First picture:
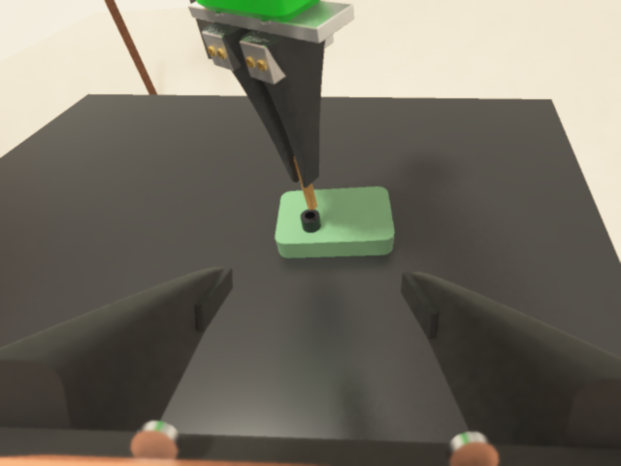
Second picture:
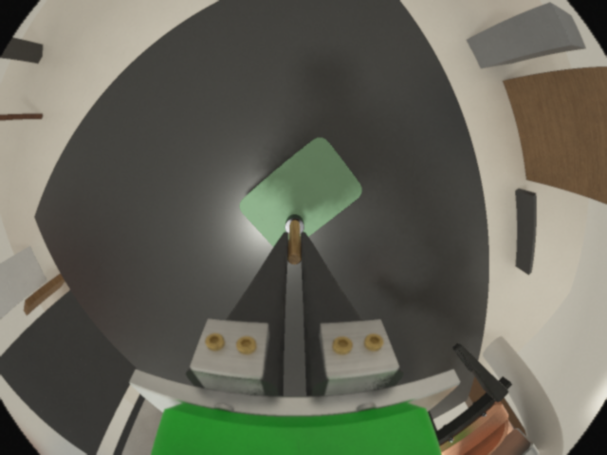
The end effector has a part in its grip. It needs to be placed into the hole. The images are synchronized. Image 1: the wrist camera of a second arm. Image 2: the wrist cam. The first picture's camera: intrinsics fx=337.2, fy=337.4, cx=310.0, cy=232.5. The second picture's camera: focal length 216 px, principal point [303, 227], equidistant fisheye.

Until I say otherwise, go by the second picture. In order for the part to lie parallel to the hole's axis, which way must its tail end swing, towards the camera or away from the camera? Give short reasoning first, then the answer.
If it were straight, the part would be seen about 17° from end-on
It's seen about 23° from end-on
Its tail end leans 23 - 17 = 6° away from the camera, so its tip points towards the camera
=> Towards
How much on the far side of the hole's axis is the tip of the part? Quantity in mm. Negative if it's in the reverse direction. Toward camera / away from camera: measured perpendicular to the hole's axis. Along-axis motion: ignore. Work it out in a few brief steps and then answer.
The second picture: tip at [294, 224], hole at [294, 227]
The first picture: tip at [312, 206], hole at [309, 215]
Let g be the gap along the axis, d the offset away from the second picture's camera, and s the offset to the right in the second picture
s ≈ 0.0 mm
In the second picture it looks -2.1 mm out along the axis: 0.31 g + 0.95 d = -2.1
In the first picture it looks 6.4 mm out along the axis: 0.71 g - 0.47 d - 0.52 s = 6.4
Solving: g = 6.2 mm, d = -4.2 mm
=> -4.2
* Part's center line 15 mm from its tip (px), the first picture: [309, 193]
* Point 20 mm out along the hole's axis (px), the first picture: [306, 196]
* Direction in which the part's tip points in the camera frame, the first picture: [0.18, 0.61, 0.77]
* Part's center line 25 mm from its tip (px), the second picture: [294, 238]
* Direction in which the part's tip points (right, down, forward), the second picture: [-0.03, -0.40, 0.92]
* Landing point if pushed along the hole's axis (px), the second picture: [294, 222]
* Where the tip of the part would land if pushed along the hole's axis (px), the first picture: [313, 212]
